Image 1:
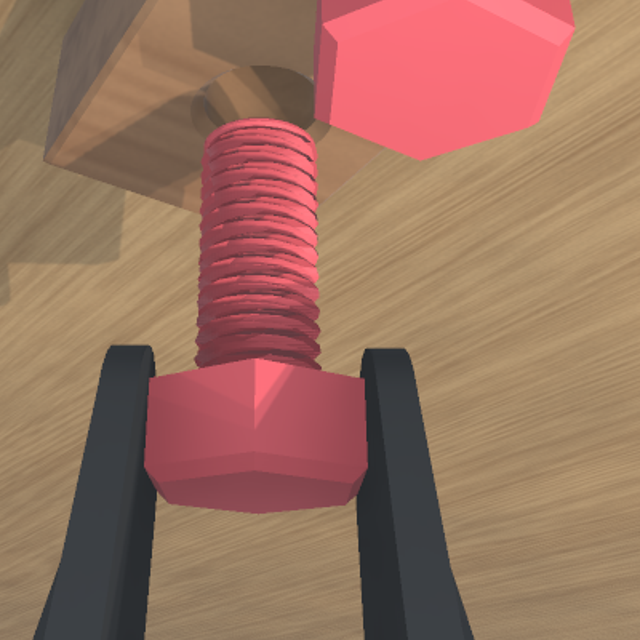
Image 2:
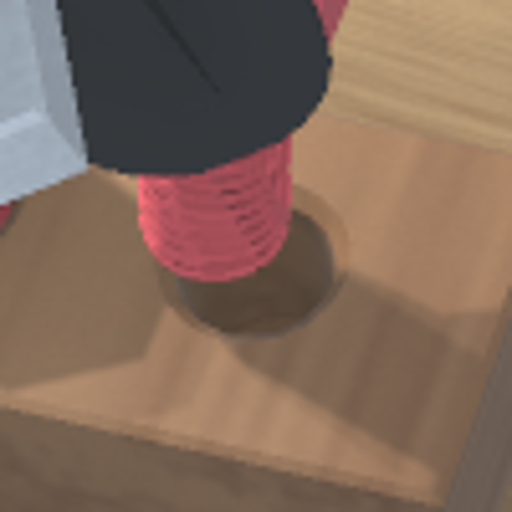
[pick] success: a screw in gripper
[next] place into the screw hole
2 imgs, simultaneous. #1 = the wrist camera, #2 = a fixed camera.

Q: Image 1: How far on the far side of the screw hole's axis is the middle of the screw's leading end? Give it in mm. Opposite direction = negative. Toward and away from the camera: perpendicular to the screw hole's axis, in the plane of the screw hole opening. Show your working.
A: Image 1: tip at [259, 146], screw hole at [262, 115]
Image 2: tip at [215, 224], screw hole at [253, 259]
Let g be the gap along the axis, d the offset away from image 1's camera, and s the offset to the right in image 1
s ≈ -0.2 mm
In image 1 it looks 3.2 mm out along the axis: 0.77 g + 0.64 d = 3.2
In image 2 it looks -2.4 mm across the axis (right is positive): 1.0 d - 0.01 s = -2.4
Solving: g = 6.2 mm, d = -2.4 mm
Final answer: -2.4

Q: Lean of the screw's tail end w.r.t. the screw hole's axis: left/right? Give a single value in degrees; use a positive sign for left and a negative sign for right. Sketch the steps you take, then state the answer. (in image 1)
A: Tip at [259, 146]
30 mm back along its center line: [257, 431]
If it were straight, that would be at [252, 419]
The difference has a component of 4.5 px right
At about 11.25 px/mm, that's 4.5 / 11.25 = 0.4 mm
Its tail end leans asin(0.4 / 30) = 1° that way, so its tip points left
Final answer: -1

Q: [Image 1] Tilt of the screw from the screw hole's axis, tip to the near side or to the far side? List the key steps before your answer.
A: Tip at [259, 146]
30 mm back along its center line: [257, 431]
If it were straight, that would be at [252, 419]
The difference has a component of 14.0 px to the far side
At about 4.2 px/mm, that's 14.0 / 4.2 = 3.3 mm
Its tail end leans asin(3.3 / 30) = 6° that way, so its tip points to the near side
Final answer: near side
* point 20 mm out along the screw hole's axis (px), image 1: [258, 273]
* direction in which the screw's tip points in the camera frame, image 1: [0.01, -0.91, 0.41]
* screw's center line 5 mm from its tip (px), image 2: [214, 186]
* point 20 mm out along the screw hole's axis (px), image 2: [225, 113]
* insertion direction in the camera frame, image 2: [0.02, 0.65, 0.76]
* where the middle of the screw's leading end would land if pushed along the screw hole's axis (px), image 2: [224, 267]
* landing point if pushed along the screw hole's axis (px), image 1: [260, 100]

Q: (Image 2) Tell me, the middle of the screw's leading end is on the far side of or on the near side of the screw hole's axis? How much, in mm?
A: near side, 0.2 mm

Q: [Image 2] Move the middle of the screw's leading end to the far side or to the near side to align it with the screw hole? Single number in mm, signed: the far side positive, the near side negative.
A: 0.2
